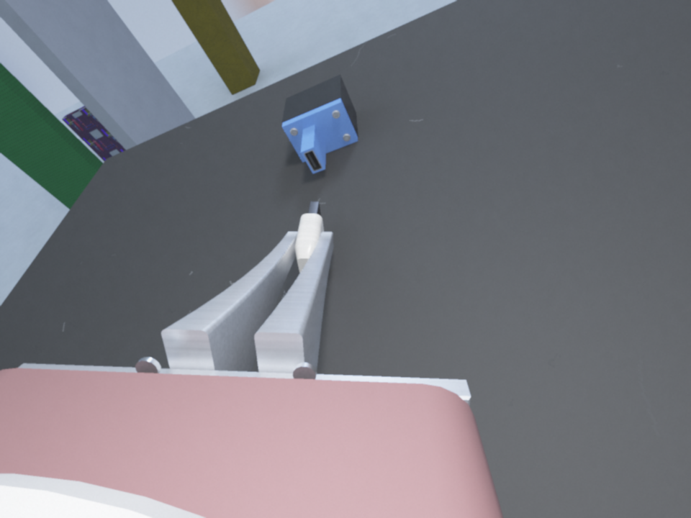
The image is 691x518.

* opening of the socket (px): (313, 160)
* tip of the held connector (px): (315, 210)
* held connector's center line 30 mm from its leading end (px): (308, 254)
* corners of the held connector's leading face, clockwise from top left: (310, 201), (319, 201), (321, 219), (312, 219)
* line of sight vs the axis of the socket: 33°
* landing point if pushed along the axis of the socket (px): (318, 161)
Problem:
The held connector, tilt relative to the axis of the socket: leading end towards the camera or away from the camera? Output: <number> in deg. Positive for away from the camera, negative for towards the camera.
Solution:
-3
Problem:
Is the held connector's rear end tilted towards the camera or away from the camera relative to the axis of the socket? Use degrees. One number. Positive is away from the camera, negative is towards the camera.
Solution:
3
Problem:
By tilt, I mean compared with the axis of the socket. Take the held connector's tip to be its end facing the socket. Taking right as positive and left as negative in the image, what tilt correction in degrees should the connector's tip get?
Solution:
-5°
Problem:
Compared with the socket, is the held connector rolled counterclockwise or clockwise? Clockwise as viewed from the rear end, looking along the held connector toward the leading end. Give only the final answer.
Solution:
clockwise
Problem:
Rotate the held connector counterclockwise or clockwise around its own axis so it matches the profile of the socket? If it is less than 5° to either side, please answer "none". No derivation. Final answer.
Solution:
counterclockwise
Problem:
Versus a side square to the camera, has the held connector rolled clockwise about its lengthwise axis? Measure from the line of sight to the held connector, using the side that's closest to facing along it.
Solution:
no
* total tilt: 6°
